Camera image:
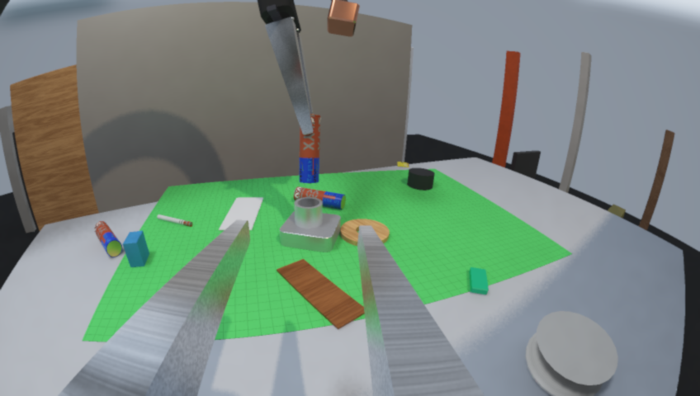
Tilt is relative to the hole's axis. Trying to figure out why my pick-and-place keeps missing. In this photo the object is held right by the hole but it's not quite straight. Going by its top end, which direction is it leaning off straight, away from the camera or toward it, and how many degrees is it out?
Away from the camera, 11°
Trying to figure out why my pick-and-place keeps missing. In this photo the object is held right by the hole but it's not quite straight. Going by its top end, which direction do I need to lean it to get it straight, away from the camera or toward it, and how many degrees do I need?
Toward the camera, 11°
